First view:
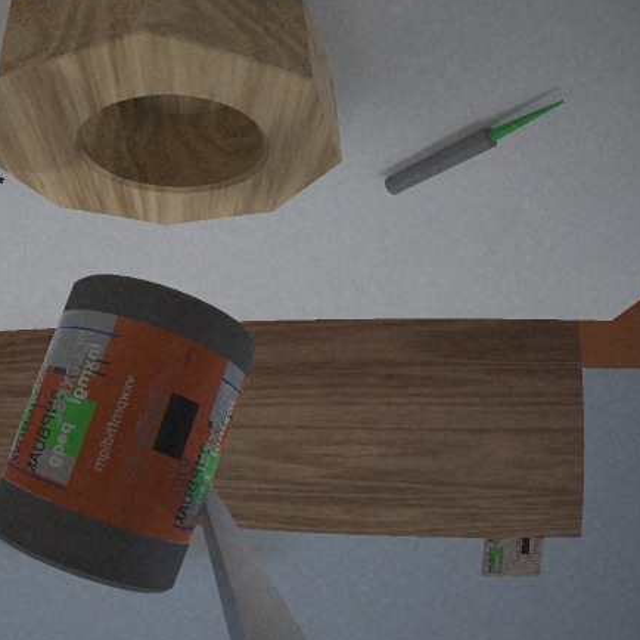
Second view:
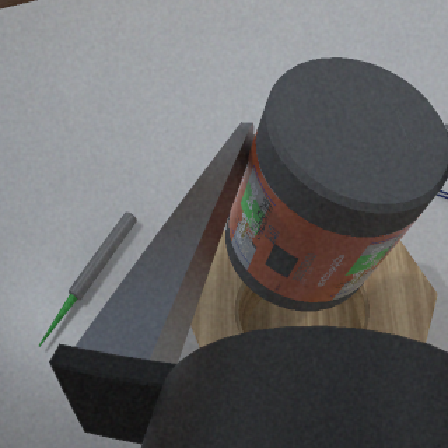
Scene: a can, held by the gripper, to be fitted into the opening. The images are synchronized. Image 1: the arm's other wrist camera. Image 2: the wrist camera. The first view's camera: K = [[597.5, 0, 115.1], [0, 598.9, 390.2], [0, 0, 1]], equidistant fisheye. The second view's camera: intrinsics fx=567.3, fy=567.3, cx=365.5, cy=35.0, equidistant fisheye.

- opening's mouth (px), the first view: (172, 150)
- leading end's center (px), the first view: (165, 314)
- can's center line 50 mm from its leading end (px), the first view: (114, 458)
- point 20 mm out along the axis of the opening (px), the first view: (170, 200)
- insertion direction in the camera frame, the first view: [0.06, -0.99, 0.13]
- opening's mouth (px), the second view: (301, 308)
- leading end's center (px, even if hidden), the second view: (298, 244)
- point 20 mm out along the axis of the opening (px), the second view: (300, 293)
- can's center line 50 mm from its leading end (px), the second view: (333, 182)
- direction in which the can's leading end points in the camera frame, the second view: [-0.34, 0.73, 0.60]
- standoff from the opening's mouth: 58.8 mm
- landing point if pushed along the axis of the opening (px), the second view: (302, 298)
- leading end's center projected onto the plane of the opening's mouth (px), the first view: (171, 158)
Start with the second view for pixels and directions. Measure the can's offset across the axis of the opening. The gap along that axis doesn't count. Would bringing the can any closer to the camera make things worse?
No
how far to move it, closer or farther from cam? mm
closer, 5.8 mm
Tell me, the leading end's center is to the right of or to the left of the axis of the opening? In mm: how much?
right, 0.7 mm
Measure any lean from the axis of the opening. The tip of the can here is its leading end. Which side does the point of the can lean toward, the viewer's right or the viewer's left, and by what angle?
The viewer's left, 16.2°
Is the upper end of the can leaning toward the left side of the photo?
No
